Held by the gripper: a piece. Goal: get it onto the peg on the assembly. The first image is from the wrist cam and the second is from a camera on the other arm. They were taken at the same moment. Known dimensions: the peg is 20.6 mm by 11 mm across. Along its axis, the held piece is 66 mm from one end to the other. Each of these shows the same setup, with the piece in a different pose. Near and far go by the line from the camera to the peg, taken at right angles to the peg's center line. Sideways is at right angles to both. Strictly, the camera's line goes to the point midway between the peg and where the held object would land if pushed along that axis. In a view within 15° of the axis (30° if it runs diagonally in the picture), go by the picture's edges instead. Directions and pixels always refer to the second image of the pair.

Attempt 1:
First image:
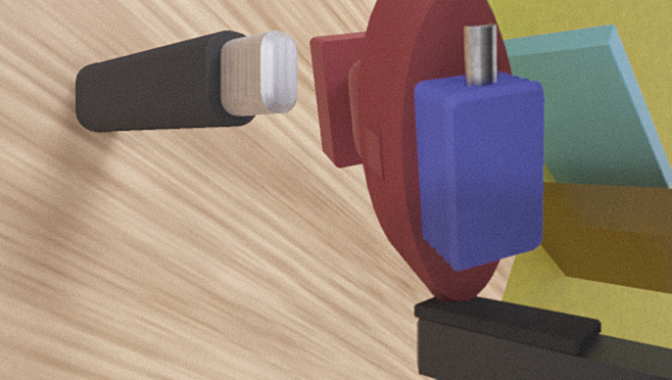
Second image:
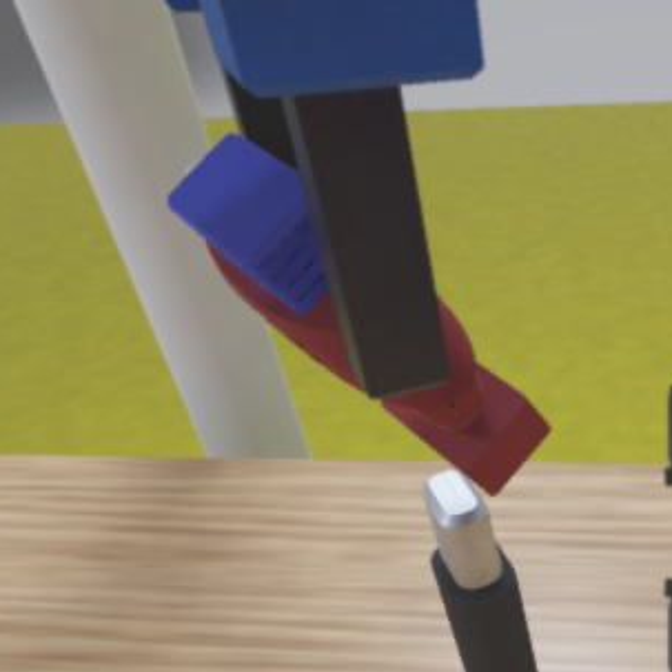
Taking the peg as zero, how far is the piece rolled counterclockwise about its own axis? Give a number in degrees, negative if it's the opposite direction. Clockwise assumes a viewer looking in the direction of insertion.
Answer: 14
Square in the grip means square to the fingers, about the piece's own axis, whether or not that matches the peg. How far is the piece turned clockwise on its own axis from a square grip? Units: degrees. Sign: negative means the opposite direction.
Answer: -10
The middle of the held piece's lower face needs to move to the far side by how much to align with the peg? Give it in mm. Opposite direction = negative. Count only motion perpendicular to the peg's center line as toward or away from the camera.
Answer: 3.9
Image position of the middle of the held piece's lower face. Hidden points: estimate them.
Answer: (480, 430)
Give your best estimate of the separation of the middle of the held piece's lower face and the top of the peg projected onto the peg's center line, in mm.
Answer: 16.2 mm

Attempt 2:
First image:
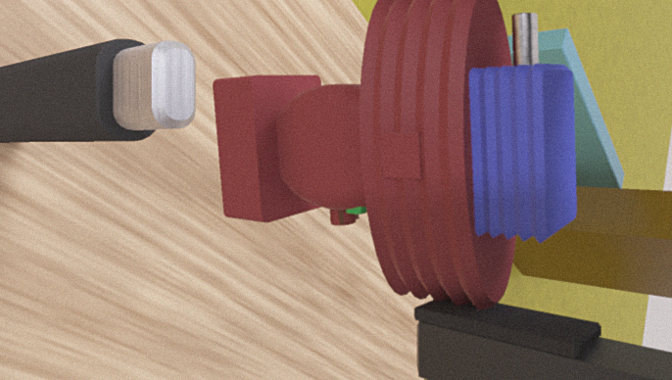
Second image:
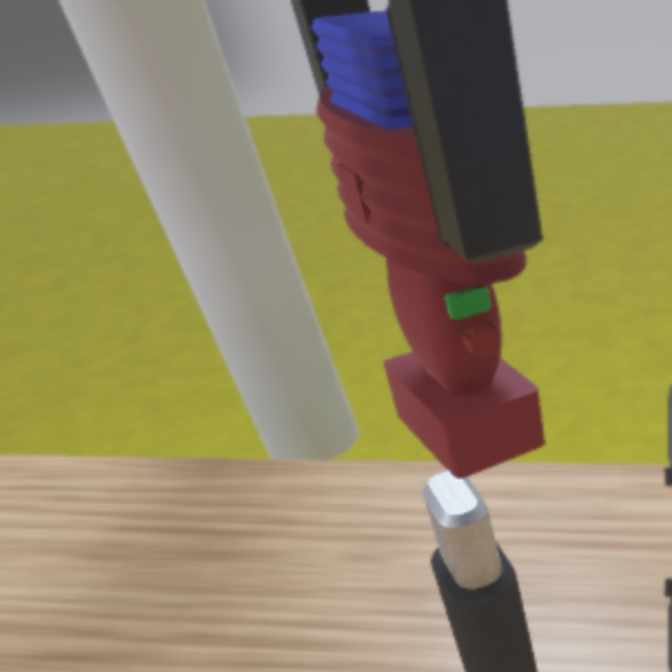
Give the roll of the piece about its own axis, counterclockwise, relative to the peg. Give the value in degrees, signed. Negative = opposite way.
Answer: 6
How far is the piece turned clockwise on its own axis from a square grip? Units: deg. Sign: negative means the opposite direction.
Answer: -6
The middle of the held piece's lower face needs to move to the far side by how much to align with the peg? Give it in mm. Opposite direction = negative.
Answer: 13.0
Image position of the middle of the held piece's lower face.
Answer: (469, 430)
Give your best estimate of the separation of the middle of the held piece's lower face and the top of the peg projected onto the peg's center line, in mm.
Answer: 22.4 mm

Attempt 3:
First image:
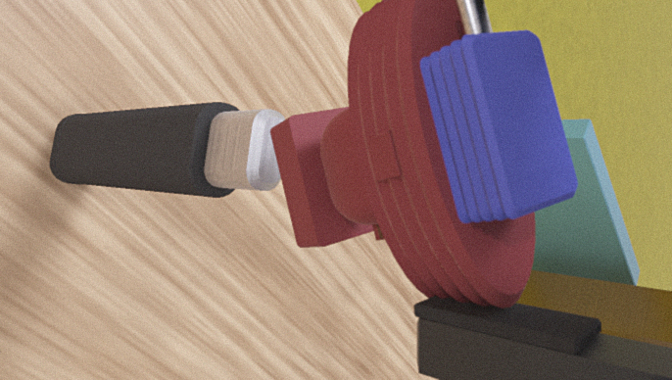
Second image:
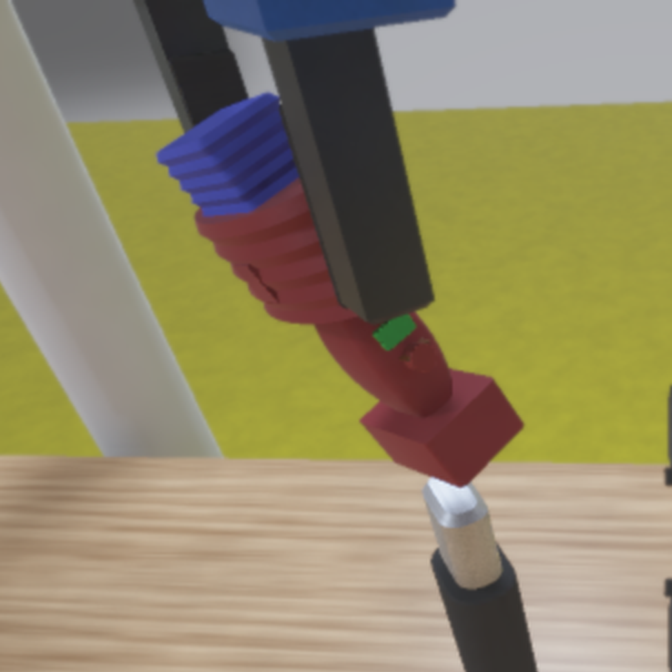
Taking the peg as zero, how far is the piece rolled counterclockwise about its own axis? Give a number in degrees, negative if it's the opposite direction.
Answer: 18
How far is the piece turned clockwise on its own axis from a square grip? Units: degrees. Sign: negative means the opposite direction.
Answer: -10
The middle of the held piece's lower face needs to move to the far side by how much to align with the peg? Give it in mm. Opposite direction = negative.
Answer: 5.9
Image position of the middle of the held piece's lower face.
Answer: (457, 444)
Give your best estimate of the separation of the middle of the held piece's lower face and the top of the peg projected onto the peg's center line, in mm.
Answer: 15.3 mm

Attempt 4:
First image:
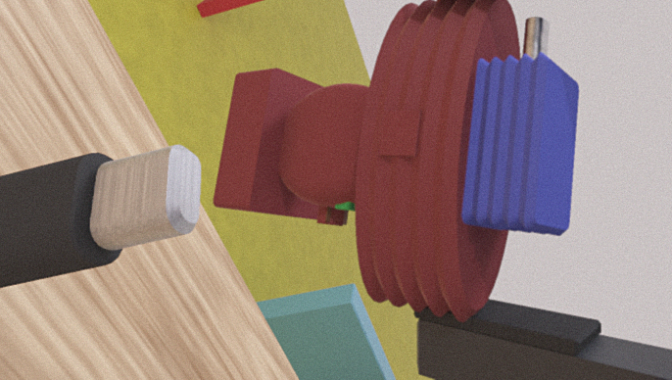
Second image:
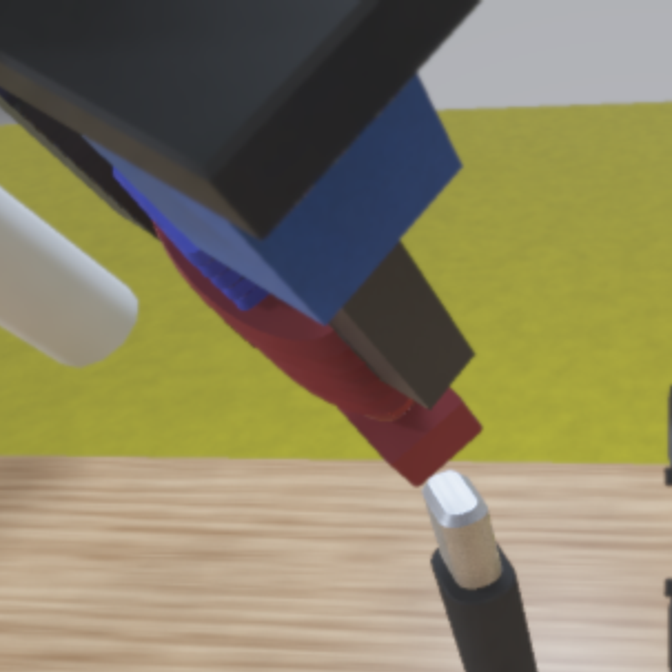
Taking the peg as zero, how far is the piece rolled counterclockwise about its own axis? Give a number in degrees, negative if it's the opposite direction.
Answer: 10
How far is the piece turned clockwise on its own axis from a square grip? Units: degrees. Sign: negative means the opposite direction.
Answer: 12
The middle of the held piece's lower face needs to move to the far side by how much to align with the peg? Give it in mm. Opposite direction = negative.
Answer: -3.3
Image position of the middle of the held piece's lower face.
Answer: (412, 417)
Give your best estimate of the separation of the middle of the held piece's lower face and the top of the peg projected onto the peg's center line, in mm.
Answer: 18.3 mm

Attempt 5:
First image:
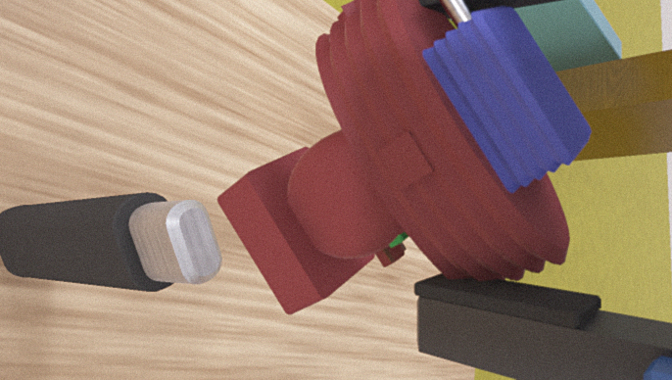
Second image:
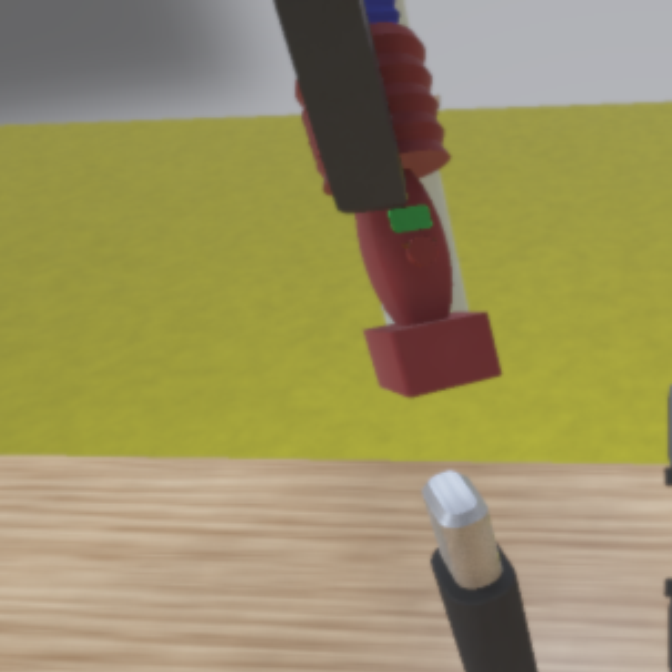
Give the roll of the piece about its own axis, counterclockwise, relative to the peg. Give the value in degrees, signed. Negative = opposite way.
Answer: 2
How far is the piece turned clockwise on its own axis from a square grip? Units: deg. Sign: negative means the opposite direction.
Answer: -19
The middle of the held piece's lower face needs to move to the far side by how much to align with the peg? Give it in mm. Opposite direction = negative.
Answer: -0.2
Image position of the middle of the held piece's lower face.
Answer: (438, 381)
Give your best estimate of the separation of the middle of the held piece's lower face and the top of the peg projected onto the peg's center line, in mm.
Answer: 26.7 mm

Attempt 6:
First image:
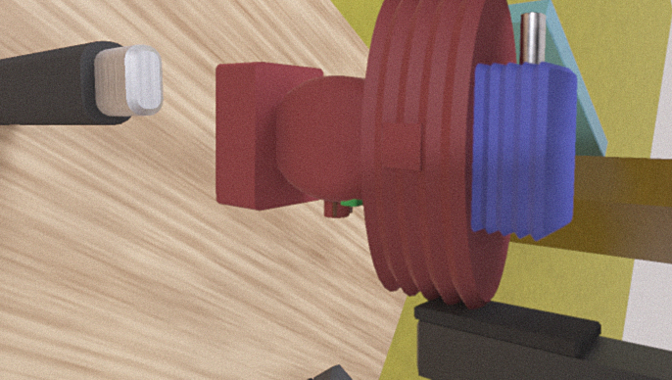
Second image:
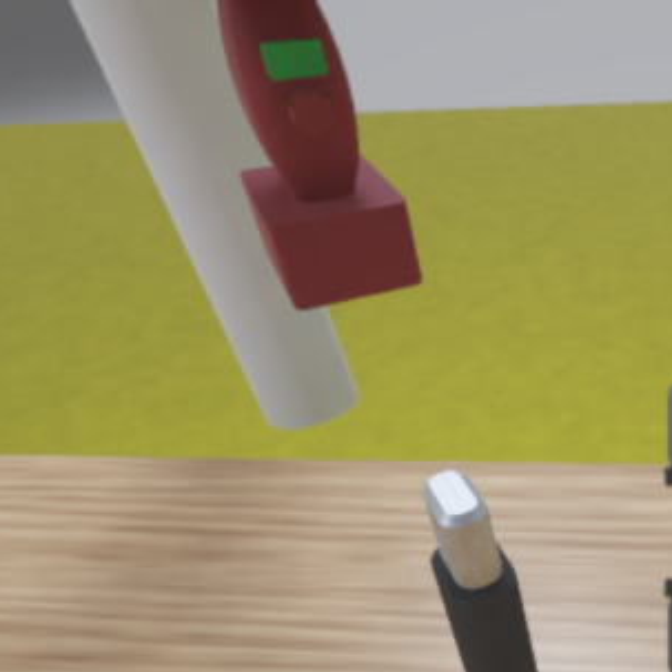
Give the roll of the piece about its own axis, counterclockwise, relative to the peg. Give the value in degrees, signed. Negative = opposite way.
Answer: -1
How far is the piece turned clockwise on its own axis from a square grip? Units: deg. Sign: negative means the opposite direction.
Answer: -2
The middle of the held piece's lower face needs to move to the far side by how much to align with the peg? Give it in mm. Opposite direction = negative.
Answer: 15.8
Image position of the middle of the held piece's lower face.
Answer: (341, 265)
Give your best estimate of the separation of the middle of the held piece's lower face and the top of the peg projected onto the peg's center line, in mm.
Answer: 58.0 mm
